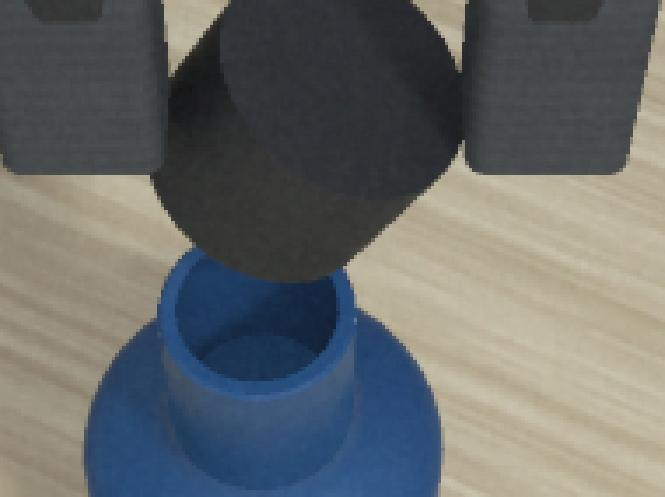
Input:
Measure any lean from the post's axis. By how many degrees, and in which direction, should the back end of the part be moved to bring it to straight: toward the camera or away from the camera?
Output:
3°, away from the camera

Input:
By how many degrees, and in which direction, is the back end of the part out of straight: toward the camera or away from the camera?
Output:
3°, toward the camera

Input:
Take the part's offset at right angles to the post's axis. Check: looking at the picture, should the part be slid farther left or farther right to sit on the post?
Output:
Farther left

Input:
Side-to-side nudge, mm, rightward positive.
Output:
-0.8 mm

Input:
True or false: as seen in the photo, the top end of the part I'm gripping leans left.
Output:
False

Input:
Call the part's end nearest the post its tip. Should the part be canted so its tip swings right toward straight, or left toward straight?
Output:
Right

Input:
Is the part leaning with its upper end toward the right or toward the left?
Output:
Its upper end is leaning toward the right.

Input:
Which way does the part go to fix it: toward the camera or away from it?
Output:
Toward the camera, 4.8 mm.
